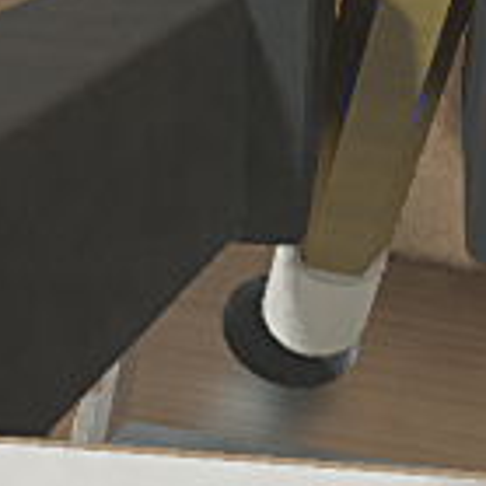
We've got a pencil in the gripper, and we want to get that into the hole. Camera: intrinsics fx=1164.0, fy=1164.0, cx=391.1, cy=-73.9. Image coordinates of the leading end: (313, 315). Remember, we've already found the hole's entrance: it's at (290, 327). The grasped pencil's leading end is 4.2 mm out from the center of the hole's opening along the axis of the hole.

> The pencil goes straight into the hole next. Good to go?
No. Tilt the pencil's back end 3° right and 7° away from the camera, pivoting on its leading end. Shift the pencil 1.7 mm left. Then push it straight in.
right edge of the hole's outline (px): (356, 353)
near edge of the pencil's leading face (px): (300, 349)
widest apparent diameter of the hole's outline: 141 px
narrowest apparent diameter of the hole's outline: 110 px
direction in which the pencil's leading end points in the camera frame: [-0.22, 0.79, 0.57]
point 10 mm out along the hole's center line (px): (315, 261)
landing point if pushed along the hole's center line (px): (302, 342)
